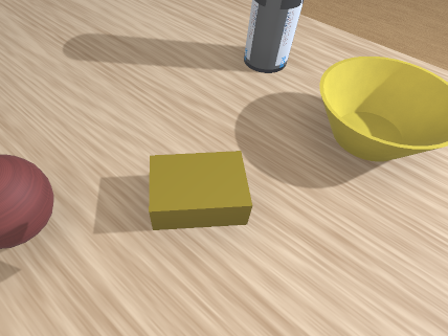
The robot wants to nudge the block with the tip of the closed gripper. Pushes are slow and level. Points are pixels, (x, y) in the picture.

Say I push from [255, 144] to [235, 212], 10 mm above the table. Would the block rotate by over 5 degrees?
Yes.
